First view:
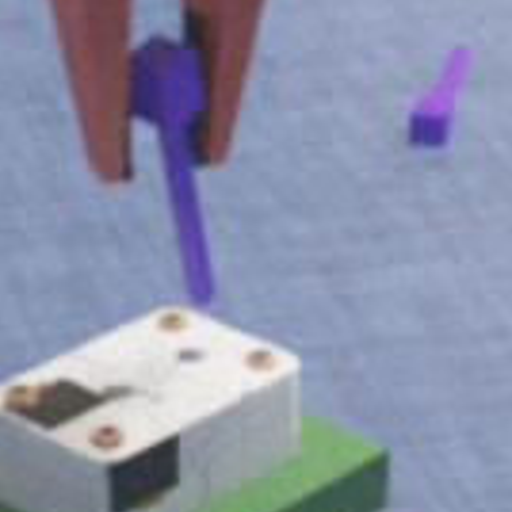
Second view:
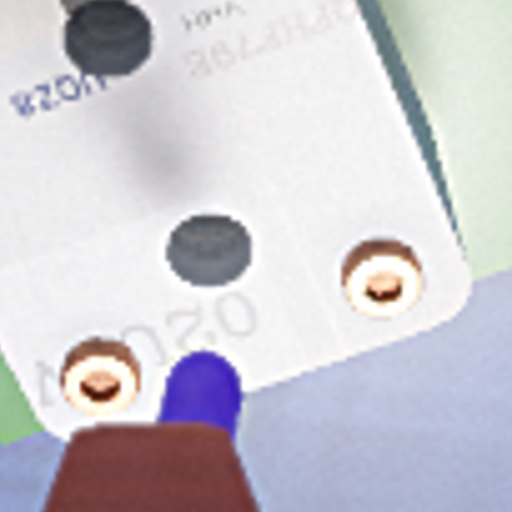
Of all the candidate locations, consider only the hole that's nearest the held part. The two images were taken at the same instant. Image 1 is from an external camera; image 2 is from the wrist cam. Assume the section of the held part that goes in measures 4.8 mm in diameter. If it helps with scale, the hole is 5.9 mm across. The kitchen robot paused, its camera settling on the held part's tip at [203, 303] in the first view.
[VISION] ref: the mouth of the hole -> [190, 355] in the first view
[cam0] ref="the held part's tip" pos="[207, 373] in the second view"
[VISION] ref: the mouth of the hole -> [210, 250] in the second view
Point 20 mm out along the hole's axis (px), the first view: [189, 247]
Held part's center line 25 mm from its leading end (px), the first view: [181, 183]
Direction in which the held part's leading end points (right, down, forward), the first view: [0.12, 0.76, 0.63]
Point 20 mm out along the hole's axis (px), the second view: [221, 464]
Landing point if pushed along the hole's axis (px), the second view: [203, 278]
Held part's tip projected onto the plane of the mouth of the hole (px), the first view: [203, 354]
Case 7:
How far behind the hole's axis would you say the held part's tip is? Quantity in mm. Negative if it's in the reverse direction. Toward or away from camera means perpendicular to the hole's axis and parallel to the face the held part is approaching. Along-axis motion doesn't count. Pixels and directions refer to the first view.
0.5
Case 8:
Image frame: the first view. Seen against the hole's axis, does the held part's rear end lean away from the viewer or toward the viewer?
Toward
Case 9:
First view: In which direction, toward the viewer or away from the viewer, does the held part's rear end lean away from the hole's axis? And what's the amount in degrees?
12° toward
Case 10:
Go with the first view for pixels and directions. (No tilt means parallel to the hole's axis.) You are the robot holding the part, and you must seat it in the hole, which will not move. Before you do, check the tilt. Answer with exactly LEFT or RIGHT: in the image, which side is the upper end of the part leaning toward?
LEFT
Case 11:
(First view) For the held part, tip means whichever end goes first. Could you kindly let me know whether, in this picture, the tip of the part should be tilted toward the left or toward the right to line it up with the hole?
The tip should be tilted toward the left.
